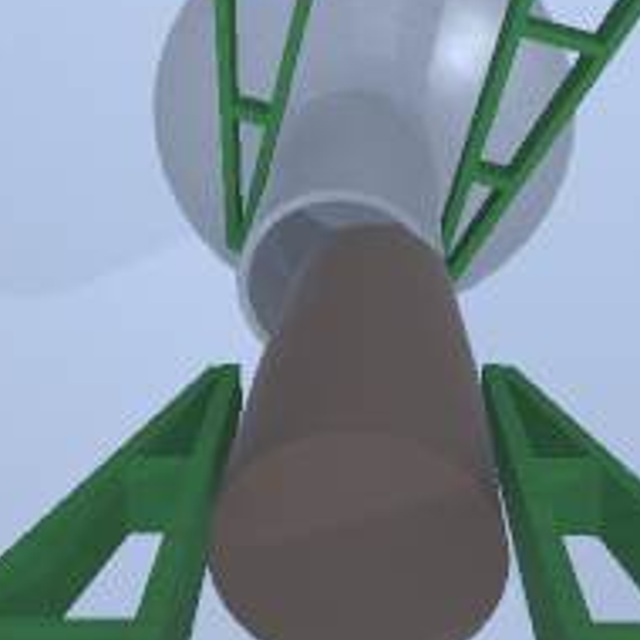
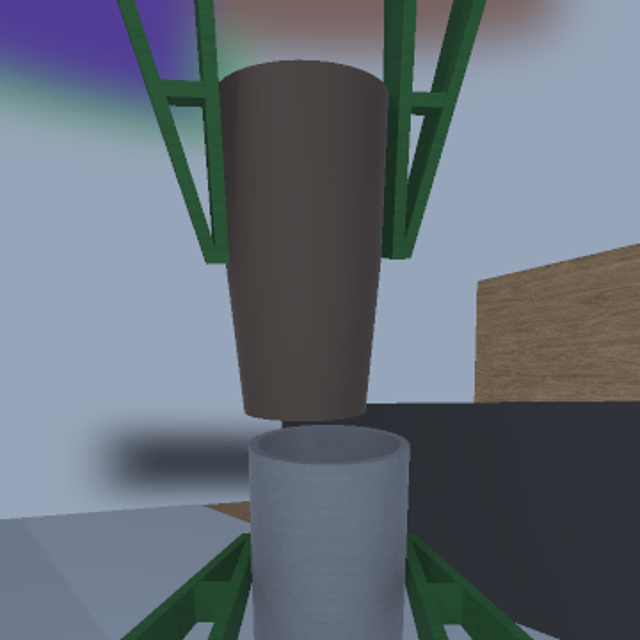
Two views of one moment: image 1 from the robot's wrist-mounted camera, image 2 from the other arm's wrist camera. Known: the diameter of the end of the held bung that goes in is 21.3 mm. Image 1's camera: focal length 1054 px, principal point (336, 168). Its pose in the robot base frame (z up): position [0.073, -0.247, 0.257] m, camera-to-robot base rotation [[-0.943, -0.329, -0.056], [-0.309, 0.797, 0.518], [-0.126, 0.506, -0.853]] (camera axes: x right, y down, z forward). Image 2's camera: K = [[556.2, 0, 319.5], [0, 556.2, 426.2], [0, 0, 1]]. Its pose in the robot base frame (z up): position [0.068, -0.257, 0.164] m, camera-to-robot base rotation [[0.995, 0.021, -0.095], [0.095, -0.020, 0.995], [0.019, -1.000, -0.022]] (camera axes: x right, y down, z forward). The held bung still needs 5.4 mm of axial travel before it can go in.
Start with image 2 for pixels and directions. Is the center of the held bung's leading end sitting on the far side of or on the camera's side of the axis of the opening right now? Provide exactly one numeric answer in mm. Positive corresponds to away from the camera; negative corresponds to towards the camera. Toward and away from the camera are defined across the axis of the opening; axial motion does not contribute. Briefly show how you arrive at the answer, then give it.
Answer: Image 2: tip at (305, 410), opening at (328, 442)
Image 1: tip at (373, 295), opening at (340, 287)
Let g be the gap along the axis, d the offset away from image 2's camera, and s the offset to the right in image 2
s ≈ -3.5 mm
In image 2 it looks 4.6 mm out along the axis: 0.97 g + 0.25 d + 0.01 s = 4.6
In image 1 it looks 0.4 mm out along the axis: 0.44 g + 0.89 d - 0.1 s = 0.4
Solving: g = 5.5 mm, d = -2.6 mm
=> -2.6
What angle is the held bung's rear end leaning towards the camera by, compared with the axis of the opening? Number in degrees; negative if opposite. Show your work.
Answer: If it were straight, the held bung would be seen about 79° from end-on
It's seen about 81° from end-on
Its rear end leans 81 - 79 = 2° away from the camera, so its tip points towards the camera
=> -2
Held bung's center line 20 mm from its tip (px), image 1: (367, 397)
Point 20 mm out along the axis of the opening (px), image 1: (328, 377)
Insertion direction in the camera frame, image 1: [0.06, -0.34, 0.94]
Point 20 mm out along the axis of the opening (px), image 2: (329, 307)
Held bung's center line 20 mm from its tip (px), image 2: (303, 267)
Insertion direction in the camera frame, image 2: [0.00, 0.98, 0.22]
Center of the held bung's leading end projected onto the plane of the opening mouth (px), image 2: (305, 446)
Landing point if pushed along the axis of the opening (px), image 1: (375, 274)
